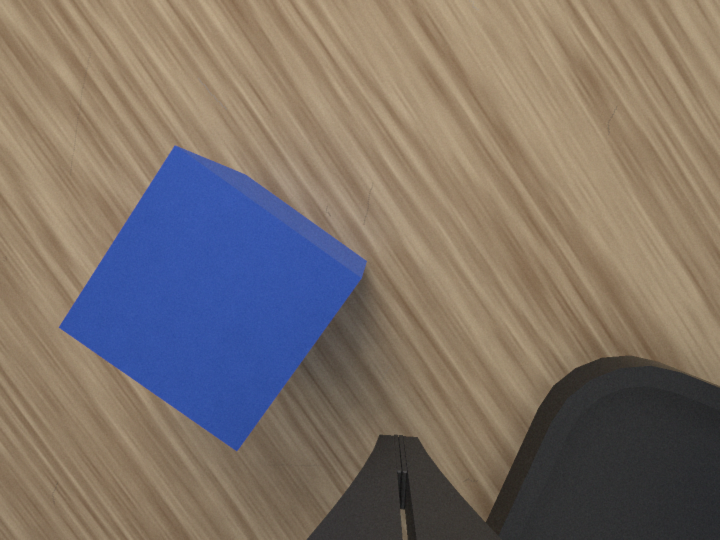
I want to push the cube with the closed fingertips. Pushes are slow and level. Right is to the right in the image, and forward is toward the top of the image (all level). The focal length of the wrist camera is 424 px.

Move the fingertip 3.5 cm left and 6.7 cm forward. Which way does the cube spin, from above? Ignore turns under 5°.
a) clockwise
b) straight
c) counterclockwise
c

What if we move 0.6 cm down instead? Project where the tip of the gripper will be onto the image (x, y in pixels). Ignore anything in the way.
[396, 441]
